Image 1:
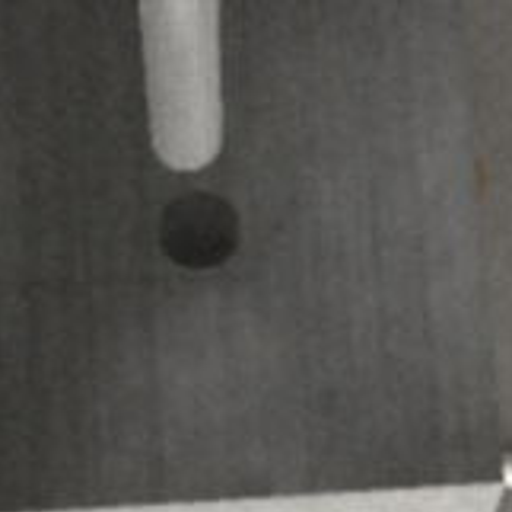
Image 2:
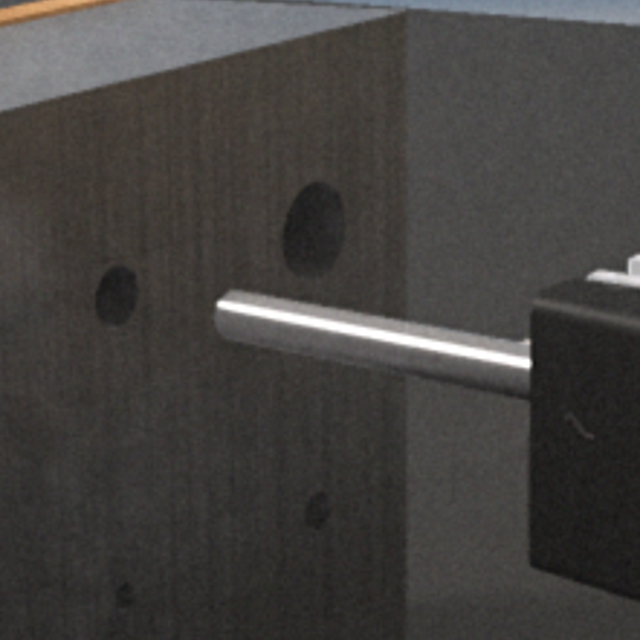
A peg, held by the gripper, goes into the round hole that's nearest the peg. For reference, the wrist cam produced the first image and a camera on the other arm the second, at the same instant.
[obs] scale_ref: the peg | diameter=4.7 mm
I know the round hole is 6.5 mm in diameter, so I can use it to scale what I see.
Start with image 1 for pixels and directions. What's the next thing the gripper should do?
It's lined up and straight, so slide it straight in.
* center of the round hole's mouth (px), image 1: x=198, y=229
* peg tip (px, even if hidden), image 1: x=187, y=142
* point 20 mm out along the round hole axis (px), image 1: x=191, y=77
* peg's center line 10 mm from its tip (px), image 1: x=182, y=57
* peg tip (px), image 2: x=227, y=313
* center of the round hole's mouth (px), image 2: x=116, y=296
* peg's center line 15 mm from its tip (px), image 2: x=368, y=341
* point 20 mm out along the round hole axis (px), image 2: x=290, y=331
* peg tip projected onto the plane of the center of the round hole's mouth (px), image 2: x=120, y=292
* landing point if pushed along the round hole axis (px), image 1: x=192, y=233

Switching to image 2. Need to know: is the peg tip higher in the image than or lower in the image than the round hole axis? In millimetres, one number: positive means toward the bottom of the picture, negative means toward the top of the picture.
-0.4
